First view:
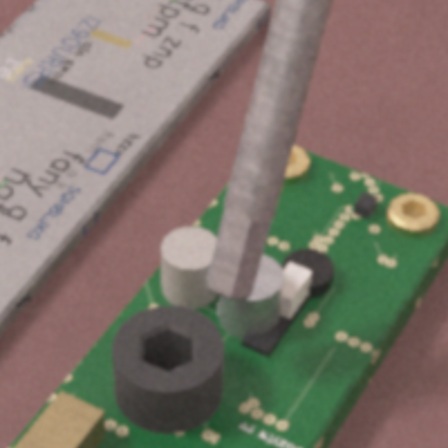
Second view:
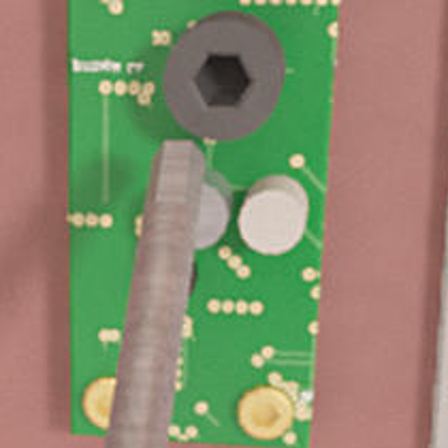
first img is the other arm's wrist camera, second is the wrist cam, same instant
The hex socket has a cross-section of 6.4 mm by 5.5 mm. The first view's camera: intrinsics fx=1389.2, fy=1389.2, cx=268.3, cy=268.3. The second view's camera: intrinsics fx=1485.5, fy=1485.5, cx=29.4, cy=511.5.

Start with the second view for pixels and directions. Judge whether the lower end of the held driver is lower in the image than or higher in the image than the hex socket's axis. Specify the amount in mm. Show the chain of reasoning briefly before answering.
Tip at [179, 156], hex socket at [221, 81]
Gap along the axis ≈ 5.2 mm
Pushed straight in, it lands at [185, 146]
Its miss has a component of 66.1 px toward the bottom of the picture
Scale that way ≈ 9.2 px/mm
Offset = 66.1 / 9.2 = 7.2 mm
=> 7.2 mm lower
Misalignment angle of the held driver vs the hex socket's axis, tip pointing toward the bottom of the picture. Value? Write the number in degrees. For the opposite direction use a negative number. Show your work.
Tip at [179, 156]
30 mm back along its center line: [148, 363]
If it were straight, that would be at [139, 229]
The difference has a component of 144.2 px toward the bottom of the picture
At about 10.22 px/mm, that's 144.2 / 10.22 = 14.1 mm
Its tail end leans asin(14.1 / 30) = 28° that way, so its tip points toward the top of the picture
=> -28
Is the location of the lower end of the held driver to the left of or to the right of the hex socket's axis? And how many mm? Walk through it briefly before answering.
Tip at [179, 156], hex socket at [221, 81]
Gap along the axis ≈ 5.2 mm
Pushed straight in, it lands at [185, 146]
Its miss has a component of 33.0 px to the left
Scale that way ≈ 9.05 px/mm
Offset = 33.0 / 9.05 = 3.6 mm
=> 3.6 mm left
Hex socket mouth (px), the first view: [168, 347]
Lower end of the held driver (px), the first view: [228, 290]
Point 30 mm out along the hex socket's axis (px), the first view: [165, 155]
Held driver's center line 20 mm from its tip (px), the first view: [271, 126]
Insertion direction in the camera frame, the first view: [-0.04, 0.68, 0.73]
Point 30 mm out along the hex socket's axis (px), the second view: [189, 139]
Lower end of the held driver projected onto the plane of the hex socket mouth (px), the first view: [227, 319]
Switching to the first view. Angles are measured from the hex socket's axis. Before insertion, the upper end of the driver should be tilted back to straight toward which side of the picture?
Left
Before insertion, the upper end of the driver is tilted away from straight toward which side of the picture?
Right
